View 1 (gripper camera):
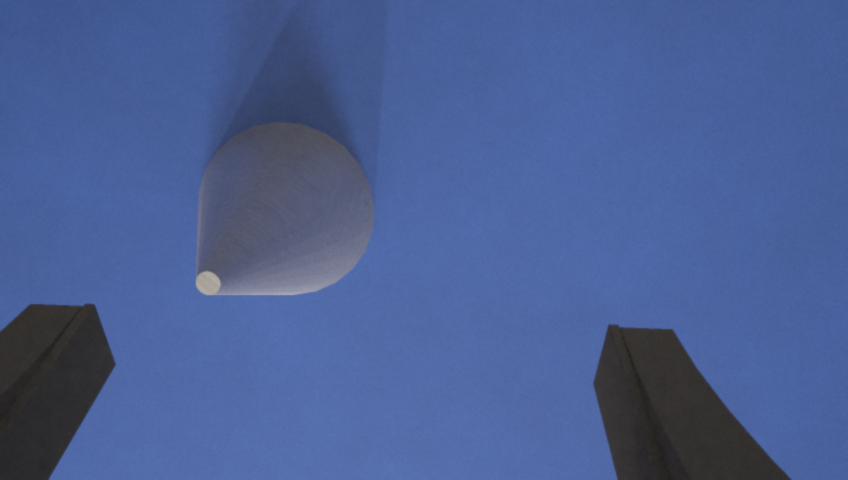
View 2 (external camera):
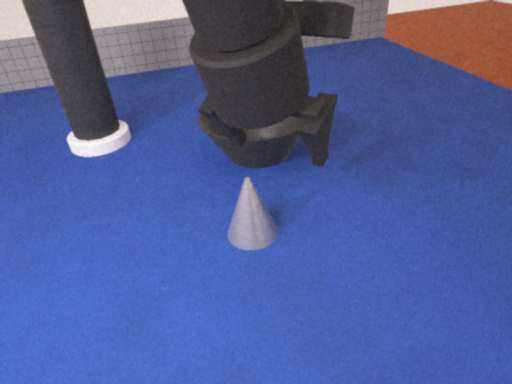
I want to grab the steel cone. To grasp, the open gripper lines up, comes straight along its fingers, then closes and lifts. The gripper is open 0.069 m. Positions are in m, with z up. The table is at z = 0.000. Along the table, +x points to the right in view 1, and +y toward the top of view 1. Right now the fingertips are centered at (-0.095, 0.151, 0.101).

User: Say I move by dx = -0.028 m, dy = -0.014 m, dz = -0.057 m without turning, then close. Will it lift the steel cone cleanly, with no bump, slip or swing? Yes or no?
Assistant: No

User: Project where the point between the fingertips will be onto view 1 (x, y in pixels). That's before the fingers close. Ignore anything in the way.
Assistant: (265, 297)
